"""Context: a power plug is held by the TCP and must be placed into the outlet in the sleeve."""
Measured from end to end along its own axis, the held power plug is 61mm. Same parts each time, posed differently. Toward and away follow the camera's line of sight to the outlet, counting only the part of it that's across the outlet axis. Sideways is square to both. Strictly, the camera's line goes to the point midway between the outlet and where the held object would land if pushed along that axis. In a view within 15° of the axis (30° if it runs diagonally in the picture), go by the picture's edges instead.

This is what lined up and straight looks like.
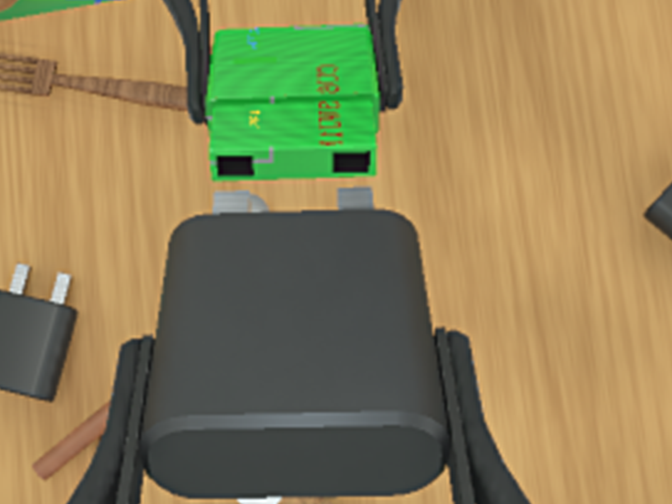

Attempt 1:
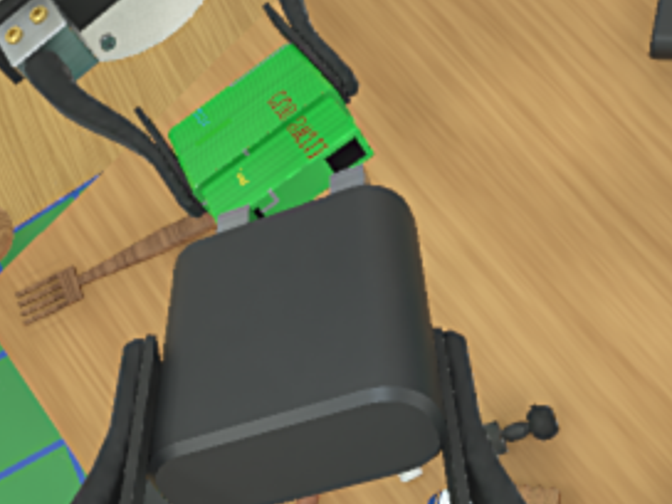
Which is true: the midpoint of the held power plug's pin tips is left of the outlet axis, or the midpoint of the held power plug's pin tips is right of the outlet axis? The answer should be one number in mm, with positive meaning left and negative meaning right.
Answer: 1.1
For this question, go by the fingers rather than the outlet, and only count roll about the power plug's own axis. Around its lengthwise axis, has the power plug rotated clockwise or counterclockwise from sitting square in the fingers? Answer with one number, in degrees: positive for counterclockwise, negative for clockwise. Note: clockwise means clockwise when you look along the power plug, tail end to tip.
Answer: 21
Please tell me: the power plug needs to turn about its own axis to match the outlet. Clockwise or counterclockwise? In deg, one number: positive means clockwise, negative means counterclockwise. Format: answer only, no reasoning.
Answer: -7
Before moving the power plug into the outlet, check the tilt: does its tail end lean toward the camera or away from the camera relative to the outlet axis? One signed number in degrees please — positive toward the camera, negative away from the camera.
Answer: 0

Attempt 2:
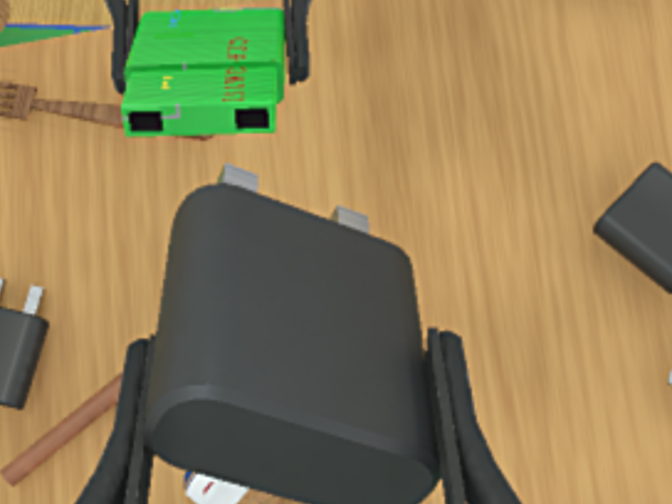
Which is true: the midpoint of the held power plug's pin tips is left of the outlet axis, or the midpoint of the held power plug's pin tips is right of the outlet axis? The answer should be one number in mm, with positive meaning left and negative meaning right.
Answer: -19.6
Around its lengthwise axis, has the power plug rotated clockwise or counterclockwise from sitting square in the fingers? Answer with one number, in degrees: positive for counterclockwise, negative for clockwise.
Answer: -27
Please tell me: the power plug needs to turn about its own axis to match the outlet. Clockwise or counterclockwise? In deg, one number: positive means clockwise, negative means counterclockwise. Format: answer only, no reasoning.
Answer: -27
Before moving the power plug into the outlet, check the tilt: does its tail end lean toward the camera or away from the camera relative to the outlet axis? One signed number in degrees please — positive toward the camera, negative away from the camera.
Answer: -4

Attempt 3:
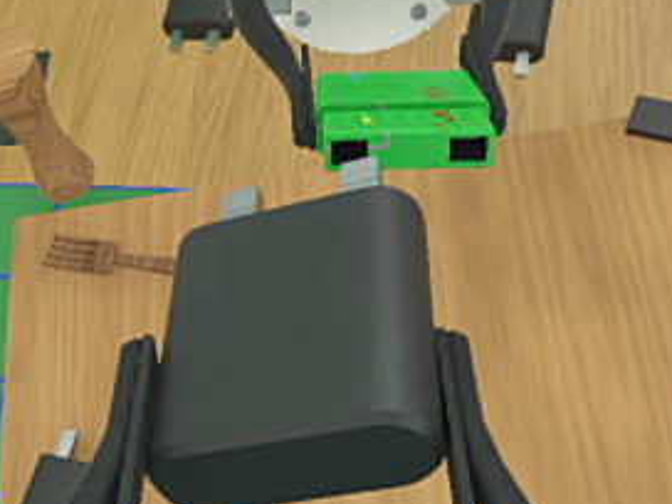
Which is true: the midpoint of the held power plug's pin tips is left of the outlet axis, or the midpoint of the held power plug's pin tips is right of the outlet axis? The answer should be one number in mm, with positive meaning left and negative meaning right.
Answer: 19.8
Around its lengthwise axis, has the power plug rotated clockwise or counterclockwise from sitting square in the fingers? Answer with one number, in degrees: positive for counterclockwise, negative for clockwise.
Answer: 17
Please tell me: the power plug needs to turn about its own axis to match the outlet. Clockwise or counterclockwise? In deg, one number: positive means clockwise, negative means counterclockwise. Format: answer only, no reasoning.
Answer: 16
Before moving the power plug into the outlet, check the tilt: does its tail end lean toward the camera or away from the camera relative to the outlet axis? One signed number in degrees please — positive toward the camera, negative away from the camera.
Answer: -22

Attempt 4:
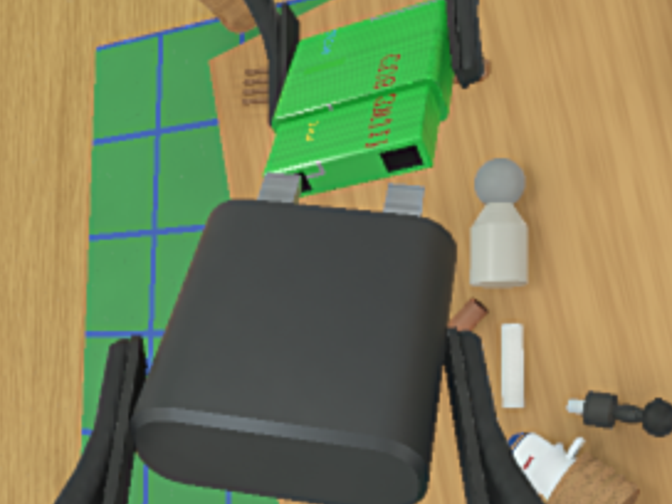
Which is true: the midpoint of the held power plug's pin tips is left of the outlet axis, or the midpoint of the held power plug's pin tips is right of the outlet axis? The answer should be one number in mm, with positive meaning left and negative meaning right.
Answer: -0.5
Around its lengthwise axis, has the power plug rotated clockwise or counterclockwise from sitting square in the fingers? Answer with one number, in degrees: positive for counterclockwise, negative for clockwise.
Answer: 0
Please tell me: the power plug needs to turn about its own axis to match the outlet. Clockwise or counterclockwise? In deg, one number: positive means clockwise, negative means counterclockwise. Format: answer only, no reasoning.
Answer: -22
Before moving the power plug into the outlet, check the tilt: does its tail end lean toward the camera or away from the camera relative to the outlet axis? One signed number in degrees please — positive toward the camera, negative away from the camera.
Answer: 0

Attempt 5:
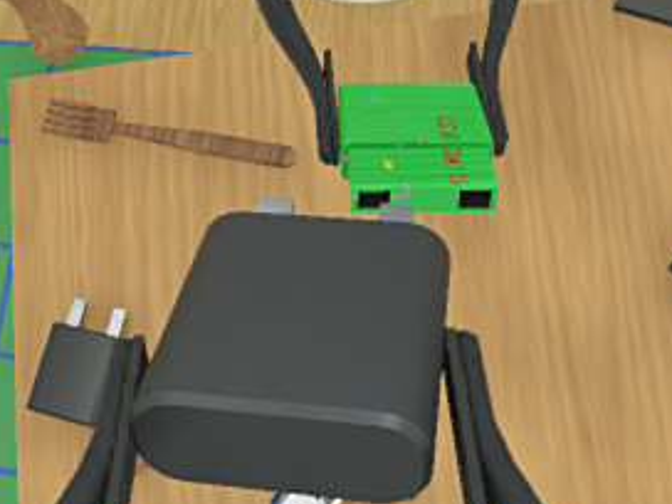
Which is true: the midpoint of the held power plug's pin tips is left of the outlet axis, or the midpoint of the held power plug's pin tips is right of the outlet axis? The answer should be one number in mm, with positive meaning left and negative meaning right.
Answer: 17.2
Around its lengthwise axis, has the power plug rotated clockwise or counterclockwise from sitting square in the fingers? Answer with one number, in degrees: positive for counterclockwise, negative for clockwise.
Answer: 0
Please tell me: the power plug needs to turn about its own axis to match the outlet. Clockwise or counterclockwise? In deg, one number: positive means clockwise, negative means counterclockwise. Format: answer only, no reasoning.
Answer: 2
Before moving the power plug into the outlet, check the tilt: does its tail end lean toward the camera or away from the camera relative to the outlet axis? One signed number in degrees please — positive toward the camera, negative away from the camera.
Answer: 2
